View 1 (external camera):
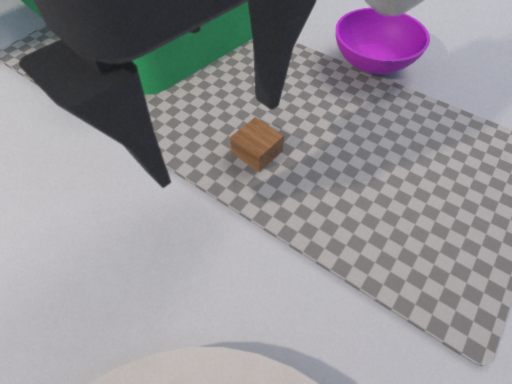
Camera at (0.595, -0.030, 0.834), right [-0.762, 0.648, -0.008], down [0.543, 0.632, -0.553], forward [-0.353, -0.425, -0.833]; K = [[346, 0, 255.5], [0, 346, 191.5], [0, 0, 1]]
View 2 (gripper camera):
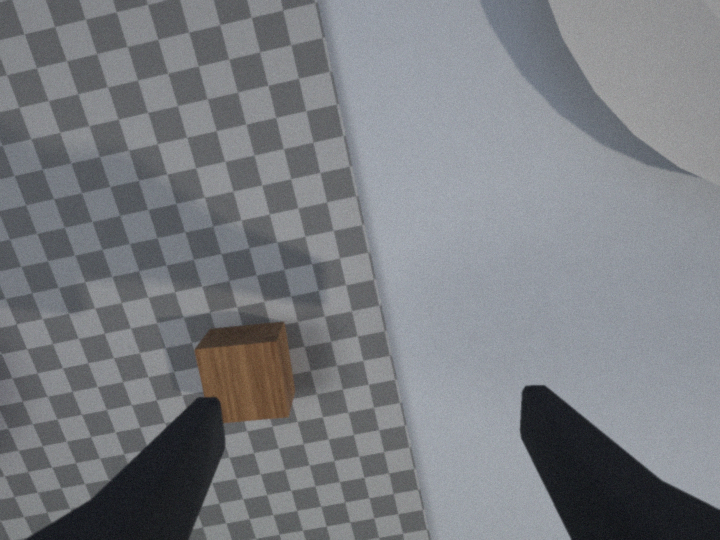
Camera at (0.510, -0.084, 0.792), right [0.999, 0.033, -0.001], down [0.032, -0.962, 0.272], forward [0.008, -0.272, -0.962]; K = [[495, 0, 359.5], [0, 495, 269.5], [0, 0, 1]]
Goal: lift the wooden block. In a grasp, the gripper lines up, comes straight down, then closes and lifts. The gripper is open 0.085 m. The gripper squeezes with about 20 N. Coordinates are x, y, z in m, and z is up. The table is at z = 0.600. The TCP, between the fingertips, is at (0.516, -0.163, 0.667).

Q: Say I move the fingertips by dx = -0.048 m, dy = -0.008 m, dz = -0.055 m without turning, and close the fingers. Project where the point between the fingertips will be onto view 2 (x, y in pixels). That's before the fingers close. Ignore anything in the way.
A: (246, 352)

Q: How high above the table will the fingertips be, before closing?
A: 0.012 m

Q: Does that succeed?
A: Yes

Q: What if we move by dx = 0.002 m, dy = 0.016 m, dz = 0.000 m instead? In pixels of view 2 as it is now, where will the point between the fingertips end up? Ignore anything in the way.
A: (381, 364)

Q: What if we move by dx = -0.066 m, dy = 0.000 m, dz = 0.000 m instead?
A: (139, 409)

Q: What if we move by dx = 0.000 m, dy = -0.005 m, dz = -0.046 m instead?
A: (368, 360)

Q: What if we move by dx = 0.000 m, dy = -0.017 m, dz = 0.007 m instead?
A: (369, 484)

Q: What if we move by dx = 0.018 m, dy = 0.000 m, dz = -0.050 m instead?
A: (415, 344)

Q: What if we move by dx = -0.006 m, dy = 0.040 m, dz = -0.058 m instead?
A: (355, 235)
